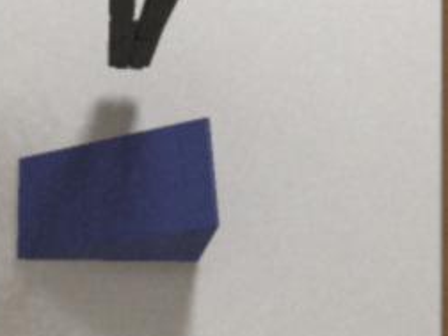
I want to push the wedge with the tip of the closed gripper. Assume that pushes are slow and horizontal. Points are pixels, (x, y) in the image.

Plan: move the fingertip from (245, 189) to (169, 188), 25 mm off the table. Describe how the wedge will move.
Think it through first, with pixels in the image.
In the image, it goes mostly left.
The center of mass is at (135, 197). Projected to the push's height, it's at (138, 187).
The push's line passes through the center of mass.
Pushing left, through the center of mass, slides it with almost no turn.
Answer: It slides along with almost no turn.
